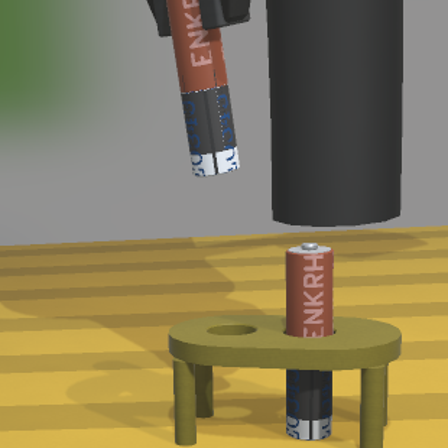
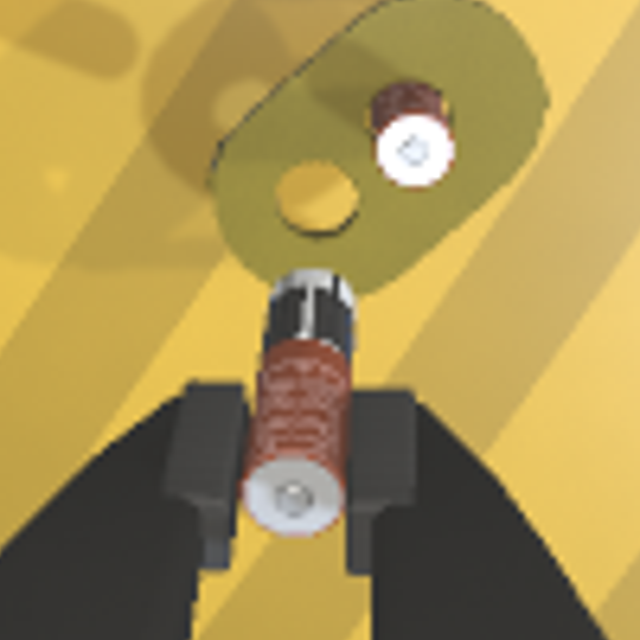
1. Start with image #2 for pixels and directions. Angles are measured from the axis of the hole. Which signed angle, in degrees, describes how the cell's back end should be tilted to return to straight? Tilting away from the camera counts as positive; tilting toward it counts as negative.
-8°

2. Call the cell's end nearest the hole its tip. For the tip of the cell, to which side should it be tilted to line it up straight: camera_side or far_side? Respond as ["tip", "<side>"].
["tip", "far_side"]

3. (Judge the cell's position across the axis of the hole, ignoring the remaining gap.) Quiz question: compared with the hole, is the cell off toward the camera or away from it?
Away from it
